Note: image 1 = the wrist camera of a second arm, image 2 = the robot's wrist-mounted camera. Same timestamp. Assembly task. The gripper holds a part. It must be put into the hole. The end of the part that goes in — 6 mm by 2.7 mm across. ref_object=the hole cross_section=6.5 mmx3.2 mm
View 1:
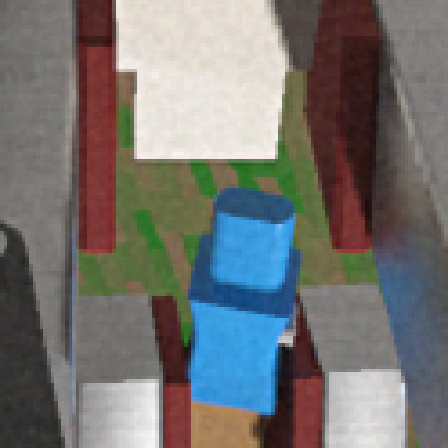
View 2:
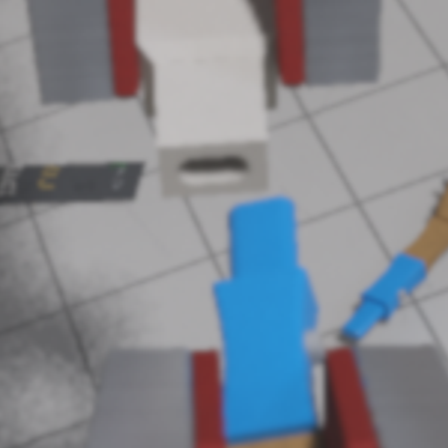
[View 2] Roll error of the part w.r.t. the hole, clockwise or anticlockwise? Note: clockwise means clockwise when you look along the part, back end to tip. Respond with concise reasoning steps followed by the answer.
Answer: Across its tip, its midline runs from (228, 216) to (294, 203)
Matched to the hole, that would run from (227, 211) to (295, 207)
So it's rolled about 12° anticlockwise
Answer: Anticlockwise

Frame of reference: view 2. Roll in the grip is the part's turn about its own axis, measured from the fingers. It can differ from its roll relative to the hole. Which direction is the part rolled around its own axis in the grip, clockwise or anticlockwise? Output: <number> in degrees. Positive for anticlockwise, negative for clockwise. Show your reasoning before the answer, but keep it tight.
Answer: Across its tip, its midline runs from (228, 216) to (294, 203)
Square in the fingers, that would run from (227, 210) to (295, 209)
So it's rolled about 15° anticlockwise
Answer: 15

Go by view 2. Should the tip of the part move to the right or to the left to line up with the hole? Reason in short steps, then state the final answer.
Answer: Tip at (261, 209), hole at (213, 169)
Gap along the axis ≈ 7.6 mm
Pushed straight in, it lands at (256, 148)
Its miss has a component of 44.3 px to the right
Scale that way ≈ 11.18 px/mm
Offset = 44.3 / 11.18 = 4.0 mm
Answer: Left

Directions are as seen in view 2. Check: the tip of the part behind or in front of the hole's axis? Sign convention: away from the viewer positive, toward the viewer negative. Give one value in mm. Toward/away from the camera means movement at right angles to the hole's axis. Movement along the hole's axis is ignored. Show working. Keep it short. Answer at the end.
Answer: View 2: tip at (261, 209), hole at (213, 169)
View 1: tip at (254, 205), hole at (203, 120)
Let g be the gap along the axis, d the offset away from view 2's camera, and s the offset to the right in view 2
s ≈ 4.0 mm
In view 2 it looks 3.7 mm out along the axis: 0.7 g + 0.71 d - 0.01 s = 3.7
In view 1 it looks 5.9 mm out along the axis: 0.58 g - 0.81 d - 0.07 s = 5.9
Solving: g = 7.6 mm, d = -2.2 mm
Answer: -2.2
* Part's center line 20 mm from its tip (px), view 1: (236, 337)
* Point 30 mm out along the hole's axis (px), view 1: (189, 332)
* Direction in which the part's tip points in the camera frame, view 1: [0.01, -0.58, -0.81]
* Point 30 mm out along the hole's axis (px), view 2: (226, 434)
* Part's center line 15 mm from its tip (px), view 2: (268, 344)
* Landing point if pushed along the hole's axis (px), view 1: (261, 146)
